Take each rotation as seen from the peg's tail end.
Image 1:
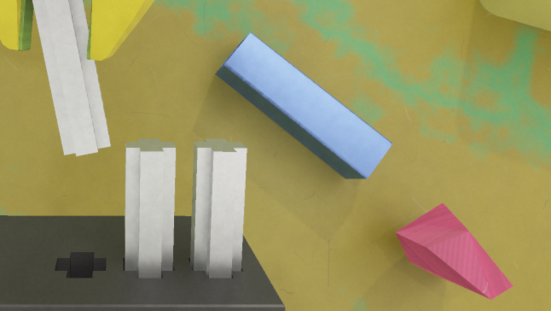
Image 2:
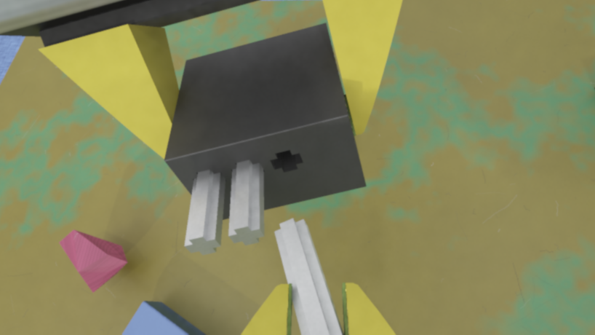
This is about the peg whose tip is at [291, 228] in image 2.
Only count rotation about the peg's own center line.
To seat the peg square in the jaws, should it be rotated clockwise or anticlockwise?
Clockwise
